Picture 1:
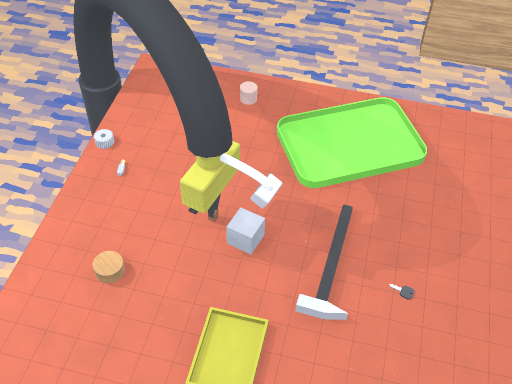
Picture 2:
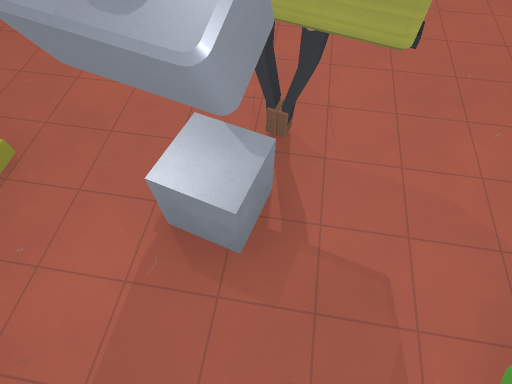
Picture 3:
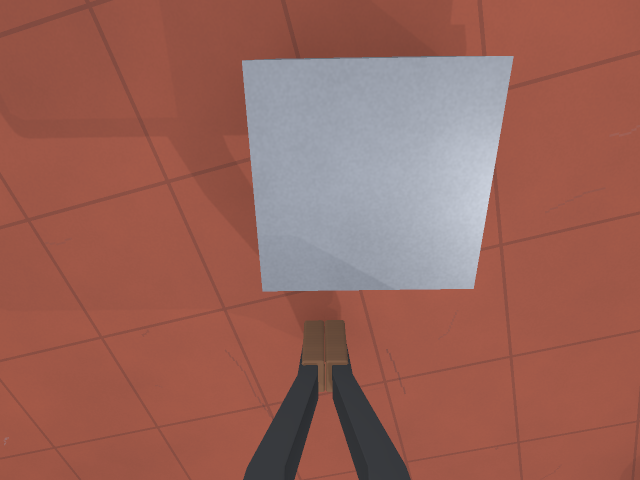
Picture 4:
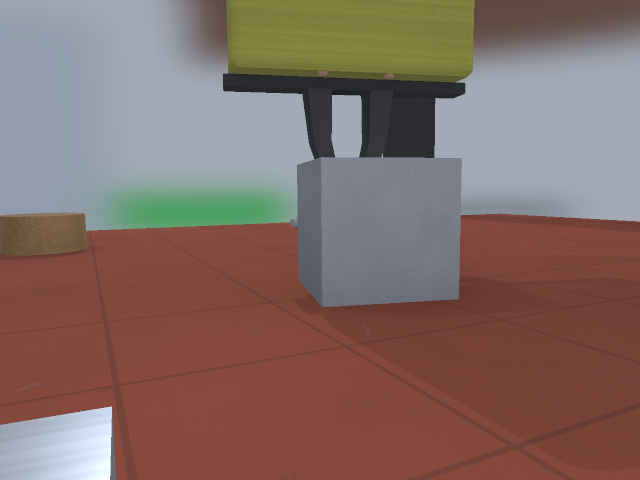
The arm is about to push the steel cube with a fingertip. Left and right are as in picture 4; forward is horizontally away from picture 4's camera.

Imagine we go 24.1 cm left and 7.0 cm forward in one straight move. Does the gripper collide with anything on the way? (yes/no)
yes
